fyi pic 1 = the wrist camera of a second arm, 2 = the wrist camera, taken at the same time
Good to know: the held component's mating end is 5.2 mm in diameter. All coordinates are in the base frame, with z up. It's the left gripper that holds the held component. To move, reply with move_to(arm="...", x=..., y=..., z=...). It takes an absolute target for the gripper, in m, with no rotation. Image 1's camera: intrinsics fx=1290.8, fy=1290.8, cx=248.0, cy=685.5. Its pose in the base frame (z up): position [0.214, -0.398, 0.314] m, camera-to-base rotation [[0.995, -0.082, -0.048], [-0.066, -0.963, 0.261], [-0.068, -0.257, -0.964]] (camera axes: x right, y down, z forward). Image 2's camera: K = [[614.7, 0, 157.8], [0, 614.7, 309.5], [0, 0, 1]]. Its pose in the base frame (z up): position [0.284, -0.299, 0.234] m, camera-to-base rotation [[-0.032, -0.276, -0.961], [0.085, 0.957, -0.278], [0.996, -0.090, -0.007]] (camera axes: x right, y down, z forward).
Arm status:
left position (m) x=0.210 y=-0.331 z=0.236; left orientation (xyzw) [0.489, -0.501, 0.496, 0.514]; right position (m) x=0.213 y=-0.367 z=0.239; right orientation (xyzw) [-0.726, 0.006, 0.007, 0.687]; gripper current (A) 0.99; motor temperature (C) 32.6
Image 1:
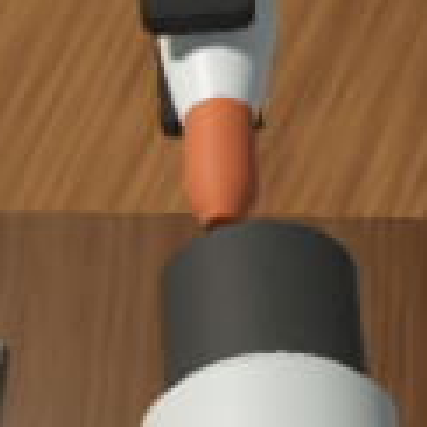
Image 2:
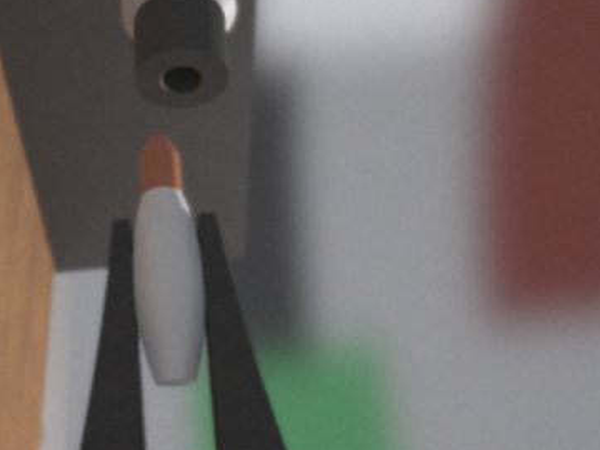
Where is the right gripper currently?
x=0.213 y=-0.367 z=0.239
